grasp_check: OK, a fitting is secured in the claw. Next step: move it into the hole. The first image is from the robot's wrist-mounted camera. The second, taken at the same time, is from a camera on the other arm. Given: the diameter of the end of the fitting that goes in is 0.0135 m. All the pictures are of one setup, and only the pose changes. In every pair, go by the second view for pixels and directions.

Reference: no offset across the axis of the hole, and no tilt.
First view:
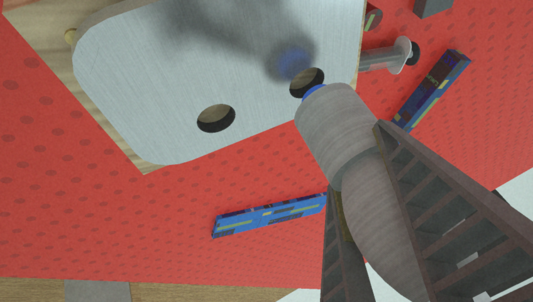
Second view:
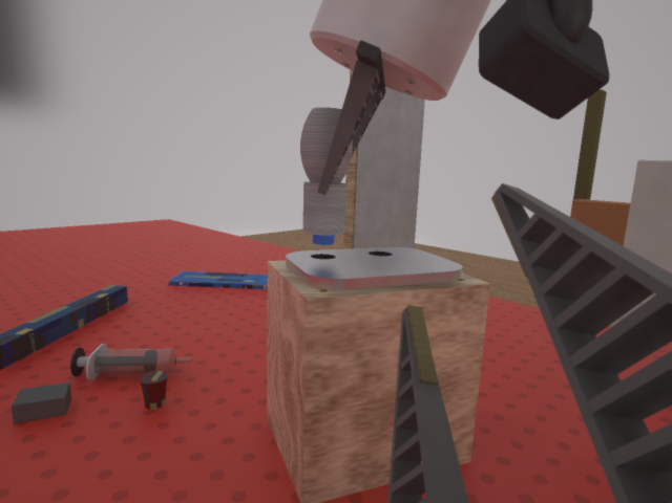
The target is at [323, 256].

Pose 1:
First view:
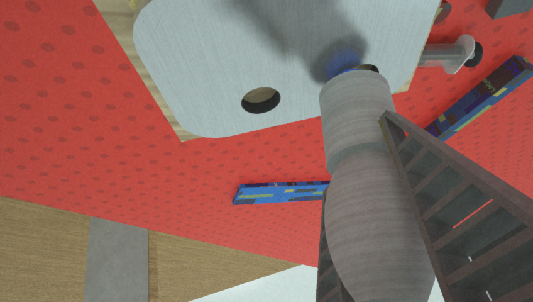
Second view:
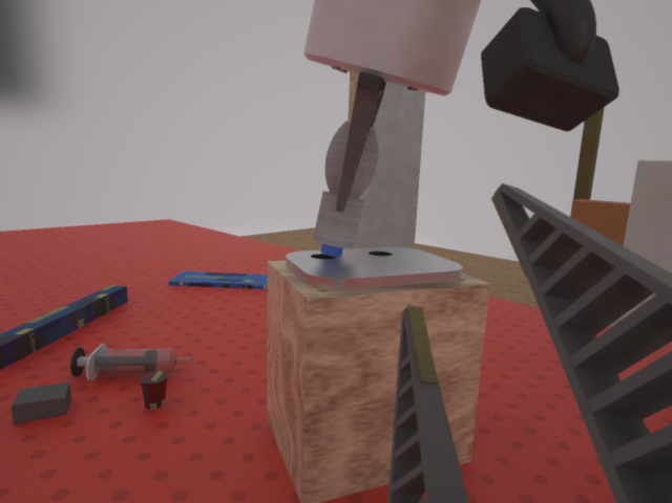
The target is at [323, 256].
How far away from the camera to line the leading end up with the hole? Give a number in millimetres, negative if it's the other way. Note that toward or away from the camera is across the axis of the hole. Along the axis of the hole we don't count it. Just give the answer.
1

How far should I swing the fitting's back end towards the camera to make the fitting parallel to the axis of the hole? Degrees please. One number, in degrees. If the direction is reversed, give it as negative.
2

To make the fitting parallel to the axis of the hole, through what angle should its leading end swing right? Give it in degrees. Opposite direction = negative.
11

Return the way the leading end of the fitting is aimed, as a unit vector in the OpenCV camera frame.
[-0.22, 0.96, 0.16]

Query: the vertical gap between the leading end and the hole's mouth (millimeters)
2

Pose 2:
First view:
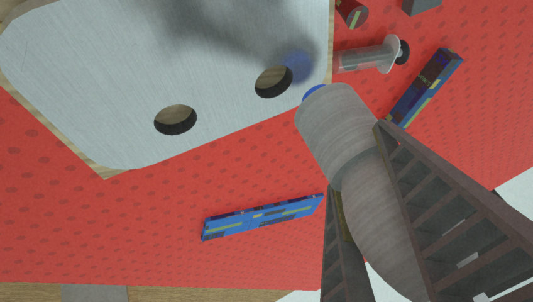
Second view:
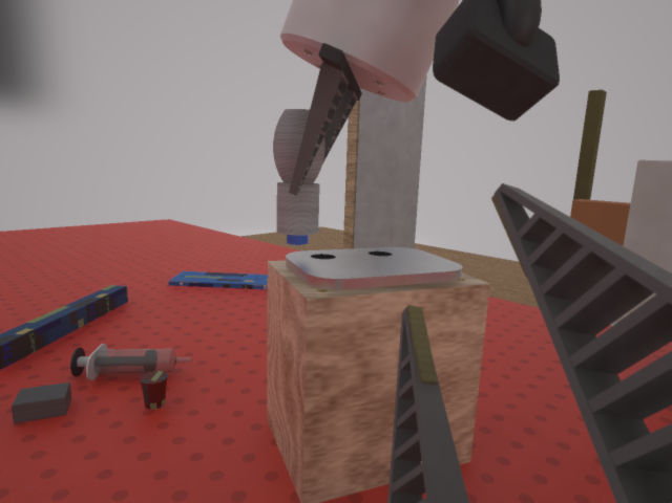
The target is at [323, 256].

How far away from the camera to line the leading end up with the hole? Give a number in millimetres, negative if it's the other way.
-3

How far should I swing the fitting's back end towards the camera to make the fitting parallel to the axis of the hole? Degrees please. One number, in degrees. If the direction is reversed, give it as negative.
0

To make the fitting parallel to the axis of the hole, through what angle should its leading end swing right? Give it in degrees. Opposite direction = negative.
0

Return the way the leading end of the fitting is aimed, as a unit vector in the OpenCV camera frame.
[-0.03, 0.98, 0.20]

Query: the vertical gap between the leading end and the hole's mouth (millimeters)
7

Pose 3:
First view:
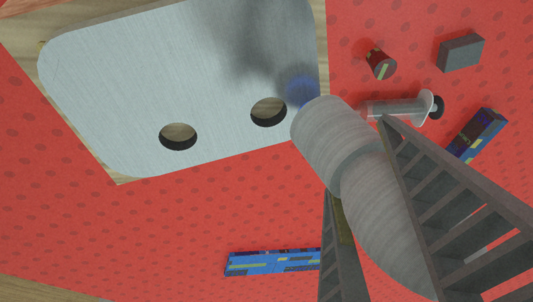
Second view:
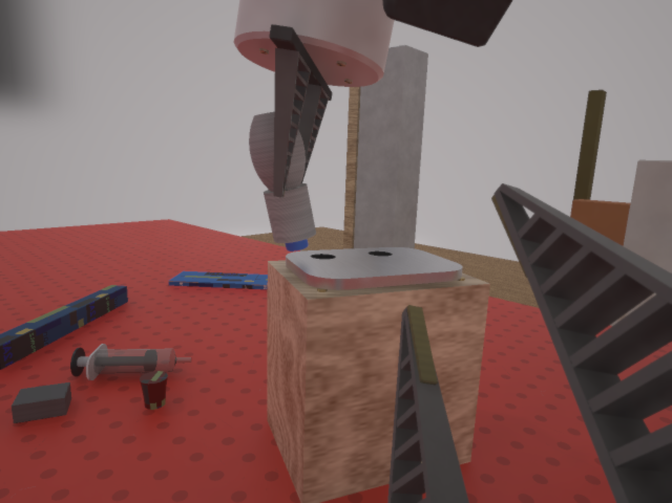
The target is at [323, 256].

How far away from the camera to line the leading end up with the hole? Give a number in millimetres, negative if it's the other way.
4

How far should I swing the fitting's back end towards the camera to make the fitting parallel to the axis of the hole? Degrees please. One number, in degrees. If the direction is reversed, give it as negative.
-4

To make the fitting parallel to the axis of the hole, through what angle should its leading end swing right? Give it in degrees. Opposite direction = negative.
-12

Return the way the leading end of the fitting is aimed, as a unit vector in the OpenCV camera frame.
[0.17, 0.95, 0.28]

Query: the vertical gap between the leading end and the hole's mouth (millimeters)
6

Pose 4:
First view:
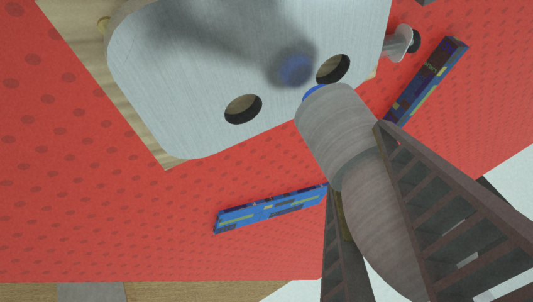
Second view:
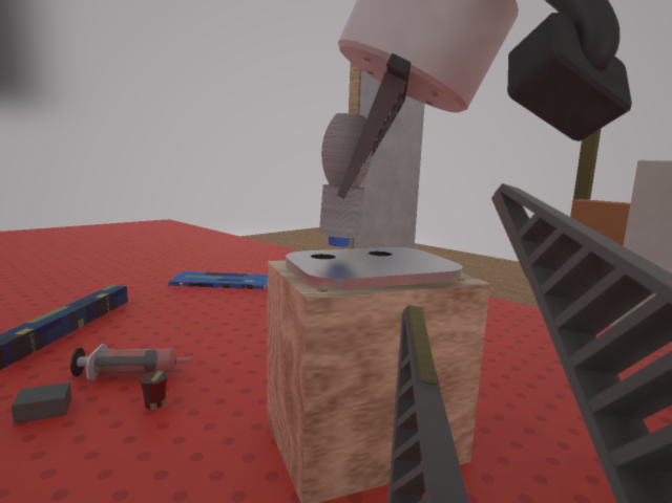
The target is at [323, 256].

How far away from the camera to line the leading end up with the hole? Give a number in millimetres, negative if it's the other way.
-7

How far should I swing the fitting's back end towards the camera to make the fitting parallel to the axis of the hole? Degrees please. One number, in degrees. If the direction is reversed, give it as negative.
0

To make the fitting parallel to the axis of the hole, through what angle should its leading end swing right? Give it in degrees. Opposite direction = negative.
3

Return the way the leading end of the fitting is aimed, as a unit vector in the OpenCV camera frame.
[-0.09, 0.97, 0.21]

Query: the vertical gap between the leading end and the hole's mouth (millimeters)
6

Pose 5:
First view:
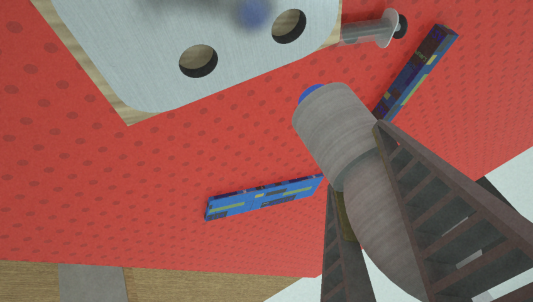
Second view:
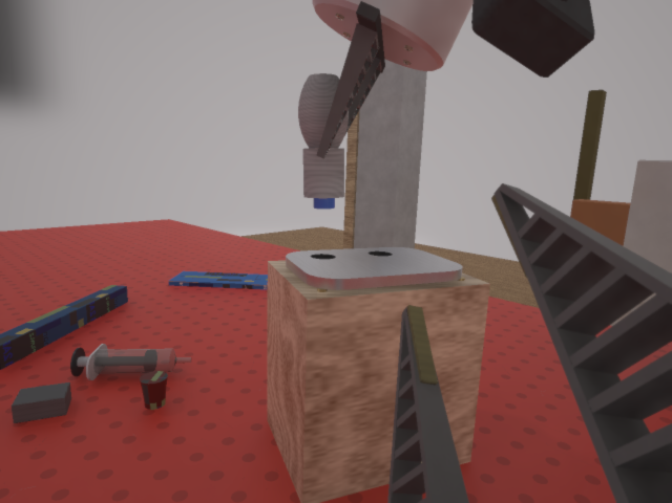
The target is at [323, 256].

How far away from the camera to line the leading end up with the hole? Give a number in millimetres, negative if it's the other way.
-13

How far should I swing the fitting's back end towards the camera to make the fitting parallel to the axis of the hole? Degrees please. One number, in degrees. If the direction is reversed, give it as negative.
0

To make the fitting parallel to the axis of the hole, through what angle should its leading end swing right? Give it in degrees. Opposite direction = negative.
-2

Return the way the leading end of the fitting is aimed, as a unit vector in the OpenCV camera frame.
[0.00, 0.98, 0.19]

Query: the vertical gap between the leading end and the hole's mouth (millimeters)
29
